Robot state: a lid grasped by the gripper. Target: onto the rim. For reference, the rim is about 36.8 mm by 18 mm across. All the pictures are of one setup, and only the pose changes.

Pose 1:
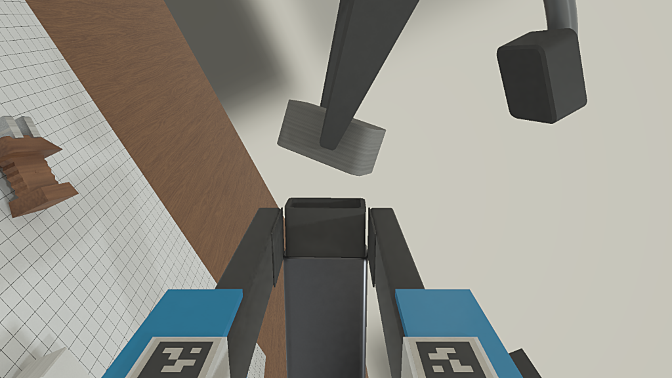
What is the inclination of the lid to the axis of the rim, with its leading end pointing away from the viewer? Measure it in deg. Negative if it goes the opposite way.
1
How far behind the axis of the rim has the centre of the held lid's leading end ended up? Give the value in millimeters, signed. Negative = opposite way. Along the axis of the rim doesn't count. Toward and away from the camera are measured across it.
-2.3
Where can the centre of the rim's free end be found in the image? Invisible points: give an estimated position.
(325, 202)

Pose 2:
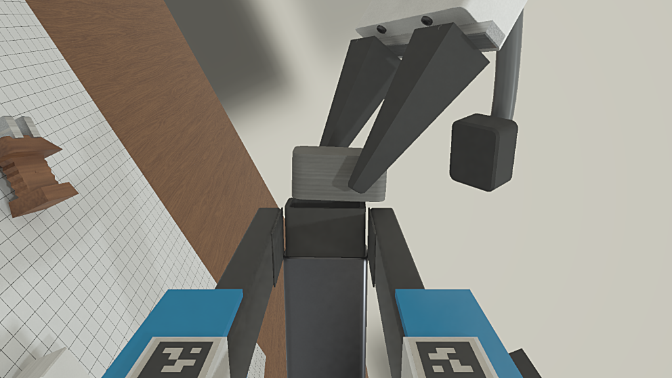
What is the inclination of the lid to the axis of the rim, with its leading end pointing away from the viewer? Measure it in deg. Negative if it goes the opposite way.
0
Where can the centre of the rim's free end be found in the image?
(325, 202)

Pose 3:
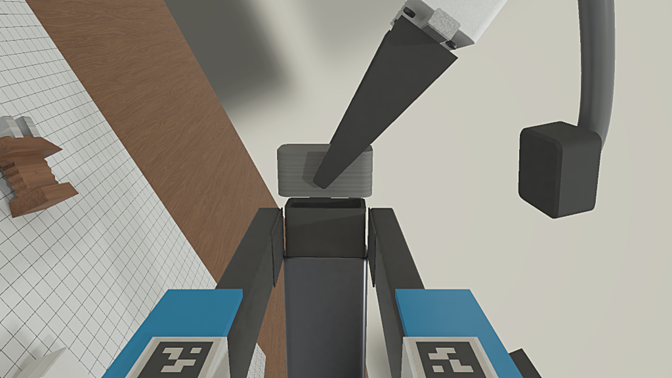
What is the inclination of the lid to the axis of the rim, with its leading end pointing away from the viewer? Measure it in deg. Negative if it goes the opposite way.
0
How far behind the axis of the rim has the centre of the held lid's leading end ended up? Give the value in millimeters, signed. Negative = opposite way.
0.0
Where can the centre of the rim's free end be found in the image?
(325, 202)

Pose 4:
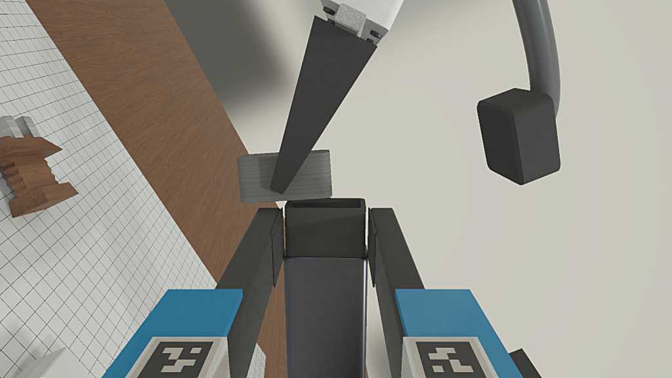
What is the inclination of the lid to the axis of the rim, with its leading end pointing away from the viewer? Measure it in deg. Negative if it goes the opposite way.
-5
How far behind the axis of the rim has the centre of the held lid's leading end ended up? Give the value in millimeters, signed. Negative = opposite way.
4.7
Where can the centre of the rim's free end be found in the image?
(325, 202)

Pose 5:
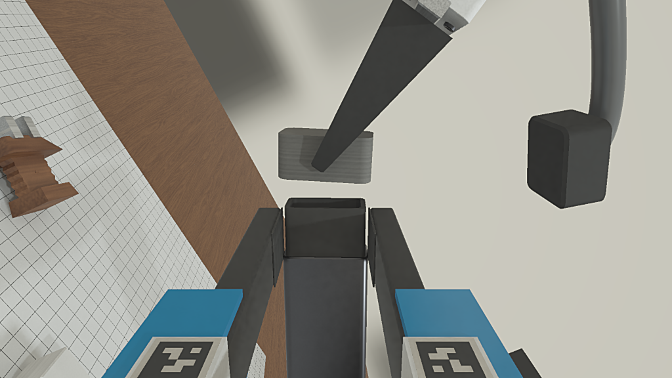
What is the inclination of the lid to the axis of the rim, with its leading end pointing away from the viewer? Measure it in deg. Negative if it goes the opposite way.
1
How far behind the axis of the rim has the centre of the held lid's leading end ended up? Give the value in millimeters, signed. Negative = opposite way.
3.8
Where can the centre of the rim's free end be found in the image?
(325, 202)

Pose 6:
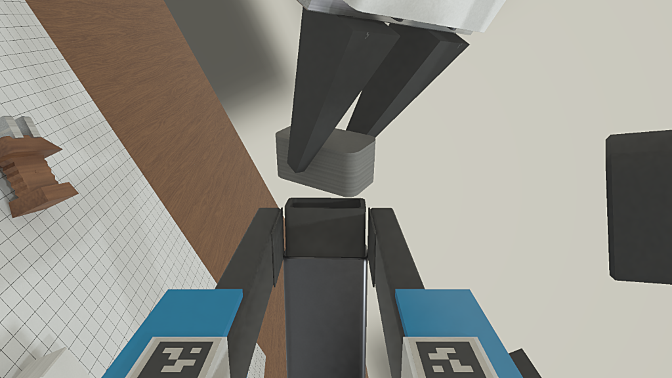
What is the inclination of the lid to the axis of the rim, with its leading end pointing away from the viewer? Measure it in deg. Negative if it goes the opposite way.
13
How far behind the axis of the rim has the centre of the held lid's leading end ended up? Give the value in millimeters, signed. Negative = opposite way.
0.1
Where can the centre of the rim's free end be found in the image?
(325, 202)

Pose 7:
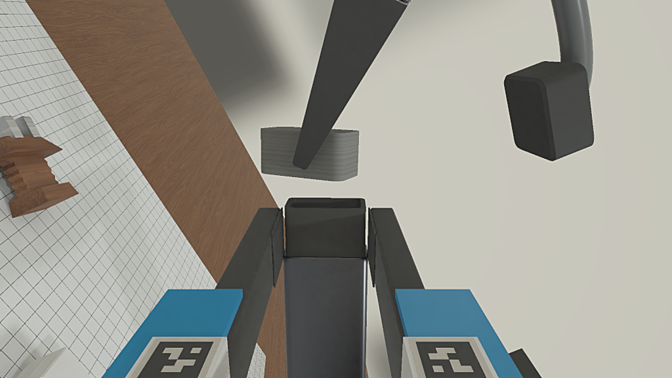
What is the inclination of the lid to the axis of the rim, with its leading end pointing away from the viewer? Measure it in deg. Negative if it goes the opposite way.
-3
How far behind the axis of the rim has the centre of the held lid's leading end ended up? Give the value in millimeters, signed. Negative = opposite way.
1.3
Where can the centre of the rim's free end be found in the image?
(325, 202)

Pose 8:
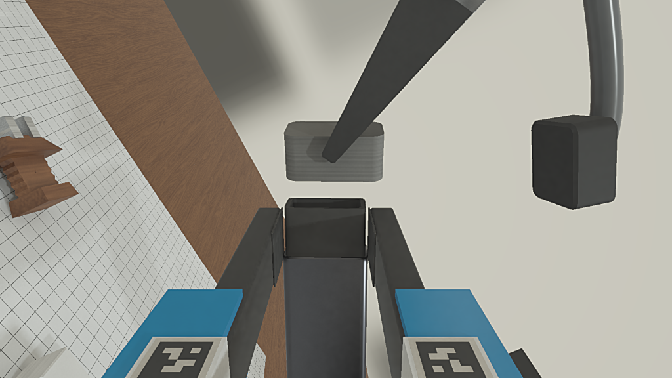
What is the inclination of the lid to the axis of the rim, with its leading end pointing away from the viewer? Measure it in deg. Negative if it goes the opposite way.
9
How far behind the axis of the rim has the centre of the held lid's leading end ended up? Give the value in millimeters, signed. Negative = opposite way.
-2.7
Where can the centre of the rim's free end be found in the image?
(325, 202)
